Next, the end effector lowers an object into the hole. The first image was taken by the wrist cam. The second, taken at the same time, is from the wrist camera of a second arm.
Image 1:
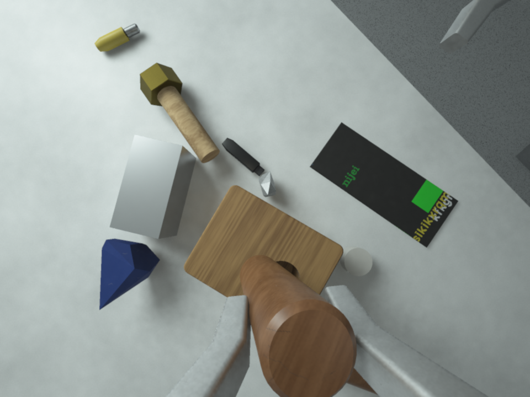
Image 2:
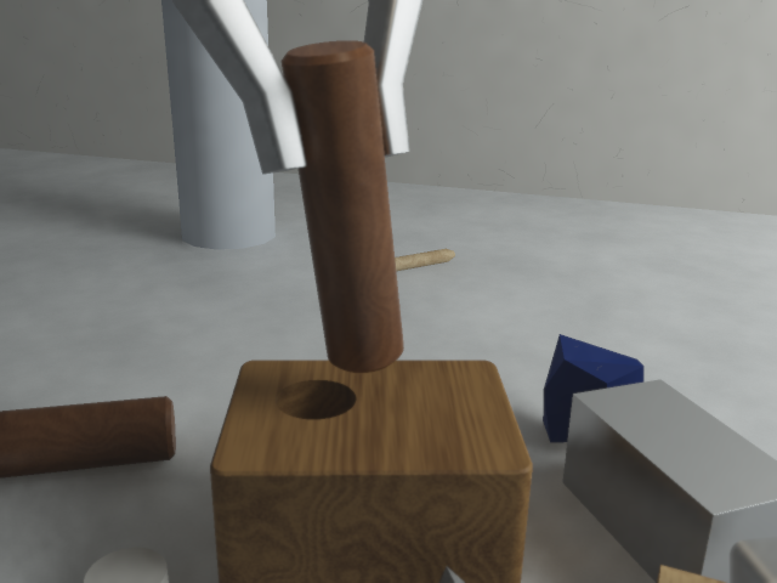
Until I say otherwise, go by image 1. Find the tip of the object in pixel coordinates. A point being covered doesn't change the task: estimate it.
(259, 274)

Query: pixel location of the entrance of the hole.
(281, 280)

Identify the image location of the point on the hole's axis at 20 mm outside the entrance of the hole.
(283, 287)

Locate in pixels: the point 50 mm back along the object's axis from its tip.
(273, 296)

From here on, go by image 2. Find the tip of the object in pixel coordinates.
(366, 355)

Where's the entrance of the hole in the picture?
(316, 398)

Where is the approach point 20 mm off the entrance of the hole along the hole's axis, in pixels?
(315, 346)

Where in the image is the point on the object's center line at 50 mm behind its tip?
(348, 218)

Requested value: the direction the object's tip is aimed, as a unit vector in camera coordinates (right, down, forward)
[0.10, 0.89, 0.45]

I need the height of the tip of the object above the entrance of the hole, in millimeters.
16.1 mm

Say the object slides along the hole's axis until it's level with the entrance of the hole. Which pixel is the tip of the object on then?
(365, 396)

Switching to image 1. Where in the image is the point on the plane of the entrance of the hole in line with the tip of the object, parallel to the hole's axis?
(259, 269)

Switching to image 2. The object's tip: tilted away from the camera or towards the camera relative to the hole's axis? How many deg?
away, 5°

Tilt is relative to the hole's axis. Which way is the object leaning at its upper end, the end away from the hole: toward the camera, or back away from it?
Toward the camera

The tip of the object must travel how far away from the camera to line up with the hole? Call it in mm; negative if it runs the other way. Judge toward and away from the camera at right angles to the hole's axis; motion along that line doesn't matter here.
-0.9

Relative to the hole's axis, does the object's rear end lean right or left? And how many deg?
left, 7°

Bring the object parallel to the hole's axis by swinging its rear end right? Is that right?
yes

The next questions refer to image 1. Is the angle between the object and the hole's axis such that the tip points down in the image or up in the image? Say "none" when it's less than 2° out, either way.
none

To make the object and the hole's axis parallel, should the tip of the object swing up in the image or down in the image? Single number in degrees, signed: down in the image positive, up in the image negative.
-1

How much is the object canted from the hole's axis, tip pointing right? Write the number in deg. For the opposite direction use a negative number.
-9

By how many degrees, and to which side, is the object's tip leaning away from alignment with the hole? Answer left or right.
9 degrees, left
